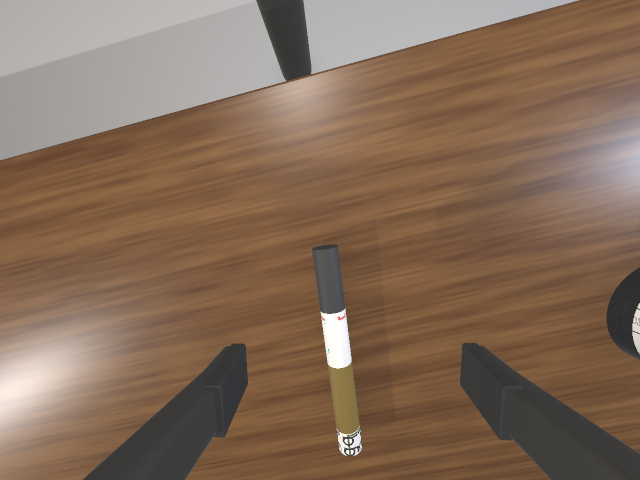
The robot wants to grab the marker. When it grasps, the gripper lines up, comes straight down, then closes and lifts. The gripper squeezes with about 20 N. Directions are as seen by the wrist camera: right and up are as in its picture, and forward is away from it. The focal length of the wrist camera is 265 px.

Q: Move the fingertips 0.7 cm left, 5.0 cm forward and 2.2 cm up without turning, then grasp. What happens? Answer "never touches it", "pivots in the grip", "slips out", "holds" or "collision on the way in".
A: holds

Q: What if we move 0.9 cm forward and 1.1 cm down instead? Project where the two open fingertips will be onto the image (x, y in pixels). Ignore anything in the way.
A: (252, 377) and (450, 377)

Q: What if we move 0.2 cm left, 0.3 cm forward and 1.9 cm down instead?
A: (244, 401) and (452, 402)

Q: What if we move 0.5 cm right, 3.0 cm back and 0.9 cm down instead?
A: (238, 430) and (523, 432)

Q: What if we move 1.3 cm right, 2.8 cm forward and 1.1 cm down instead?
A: (283, 360) and (457, 360)

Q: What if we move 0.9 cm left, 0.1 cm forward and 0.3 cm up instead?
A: (228, 357) and (440, 357)

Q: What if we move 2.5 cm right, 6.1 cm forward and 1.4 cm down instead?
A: (307, 342) and (449, 342)
